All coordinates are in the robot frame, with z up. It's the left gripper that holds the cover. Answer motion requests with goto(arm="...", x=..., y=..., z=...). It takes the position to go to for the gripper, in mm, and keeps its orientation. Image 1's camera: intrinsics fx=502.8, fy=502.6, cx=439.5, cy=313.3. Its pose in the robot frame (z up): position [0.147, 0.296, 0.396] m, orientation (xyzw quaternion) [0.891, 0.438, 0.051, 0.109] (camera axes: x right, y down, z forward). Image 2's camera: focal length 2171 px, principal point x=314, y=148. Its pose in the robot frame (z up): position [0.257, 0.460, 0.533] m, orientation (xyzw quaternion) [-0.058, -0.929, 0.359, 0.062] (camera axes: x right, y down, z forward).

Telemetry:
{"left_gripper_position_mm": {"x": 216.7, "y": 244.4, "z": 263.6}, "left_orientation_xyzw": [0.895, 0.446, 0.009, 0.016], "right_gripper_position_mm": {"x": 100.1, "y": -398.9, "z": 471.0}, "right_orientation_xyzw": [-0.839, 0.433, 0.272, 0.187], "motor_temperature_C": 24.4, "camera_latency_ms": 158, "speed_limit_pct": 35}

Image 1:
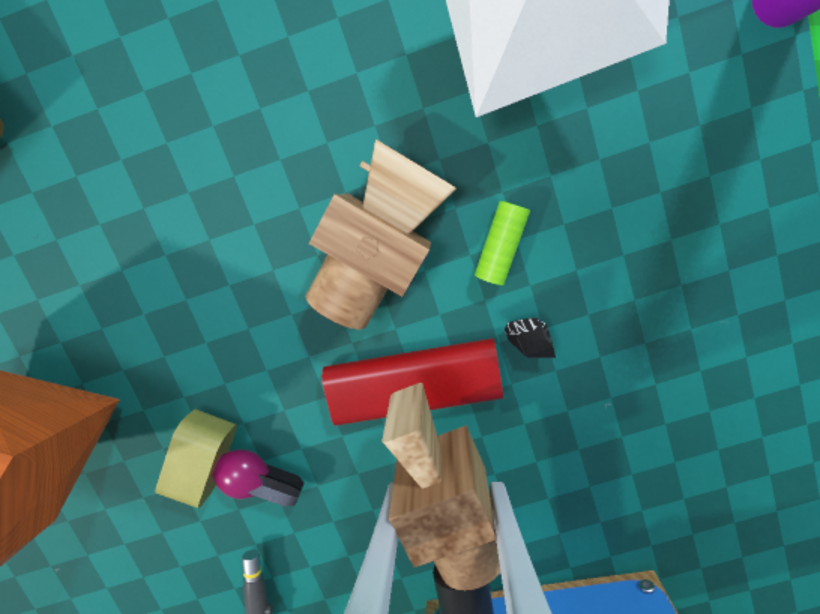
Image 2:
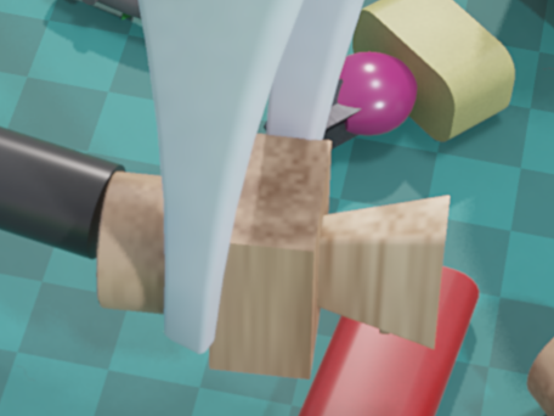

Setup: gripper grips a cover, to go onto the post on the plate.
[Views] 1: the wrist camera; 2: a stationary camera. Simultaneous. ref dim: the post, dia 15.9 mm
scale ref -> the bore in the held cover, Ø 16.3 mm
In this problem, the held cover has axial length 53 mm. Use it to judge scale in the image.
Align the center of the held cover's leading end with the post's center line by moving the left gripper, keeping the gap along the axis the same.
goto(arm="left", x=214.3, y=239.9, z=263.6)
